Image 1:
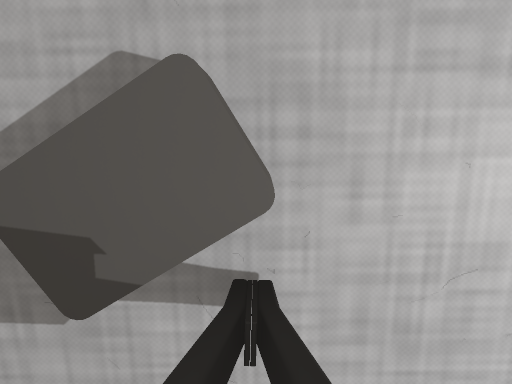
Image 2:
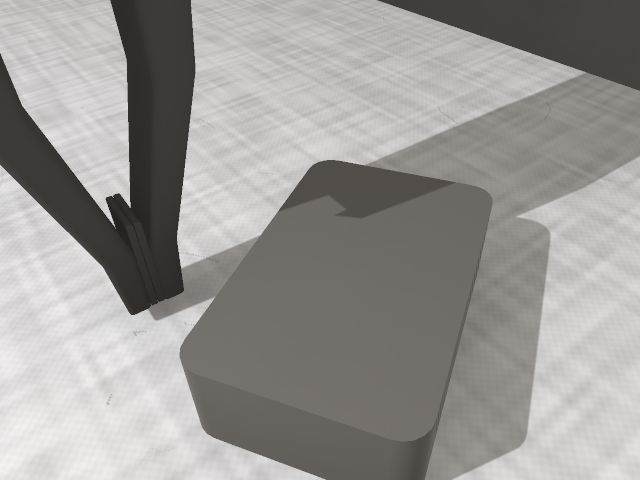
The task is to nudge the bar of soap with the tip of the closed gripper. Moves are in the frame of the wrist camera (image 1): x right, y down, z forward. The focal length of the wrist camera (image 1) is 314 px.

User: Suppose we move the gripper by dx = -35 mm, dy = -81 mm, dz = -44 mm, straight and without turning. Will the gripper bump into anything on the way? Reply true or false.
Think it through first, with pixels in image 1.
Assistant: Path of the gripper's tip: [252, 297] to [135, 79]
Height above the table: 6 mm to 32 mm
After 24 mm, a finger hits the bar of soap at [198, 252].
Answer: true

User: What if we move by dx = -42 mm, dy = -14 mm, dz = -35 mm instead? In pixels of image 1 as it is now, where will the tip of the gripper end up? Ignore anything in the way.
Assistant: [122, 291]
